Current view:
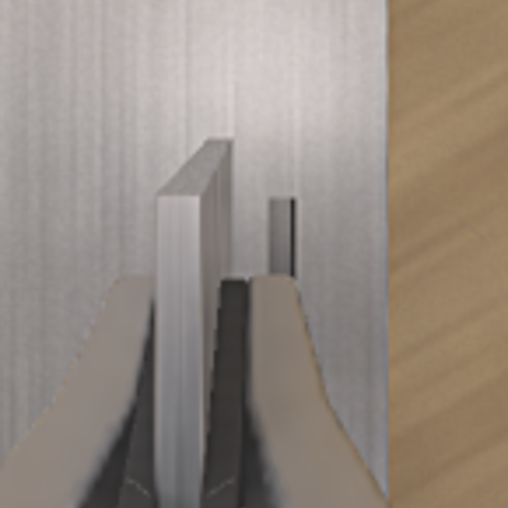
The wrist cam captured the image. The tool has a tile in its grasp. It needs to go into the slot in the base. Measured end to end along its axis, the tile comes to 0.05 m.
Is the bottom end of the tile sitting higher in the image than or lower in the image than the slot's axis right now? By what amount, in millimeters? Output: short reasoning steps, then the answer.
Tip at x=220, y=263, slot at x=281, y=319
Gap along the axis ≈ 4.8 mm
Pushed straight in, it lands at x=222, y=255
Its miss has a component of 64.3 px up in the image
Scale that way ≈ 8.03 px/mm
Offset = 64.3 / 8.03 = 8.0 mm
So: Higher, 8.0 mm

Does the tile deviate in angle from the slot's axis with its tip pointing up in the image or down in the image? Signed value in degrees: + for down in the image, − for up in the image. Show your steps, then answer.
Tip at x=220, y=263
30 mm back along its center line: x=202, y=339
If it were straight, that would be at x=202, y=339
The difference has a component of 0.0 px down in the image
At about 11.8 px/mm, that's 0.0 / 11.8 = 0.0 mm
Its back end leans asin(0.0 / 30) = 0° that way
So: 0

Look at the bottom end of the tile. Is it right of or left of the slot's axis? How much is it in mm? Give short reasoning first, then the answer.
Tip at x=220, y=263, slot at x=281, y=319
Gap along the axis ≈ 4.8 mm
Pushed straight in, it lands at x=222, y=255
Its miss has a component of 59.7 px left
Scale that way ≈ 8.02 px/mm
Offset = 59.7 / 8.02 = 7.4 mm
So: Left, 7.4 mm

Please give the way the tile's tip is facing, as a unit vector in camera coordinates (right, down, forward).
[0.00, 0.00, 1.00]
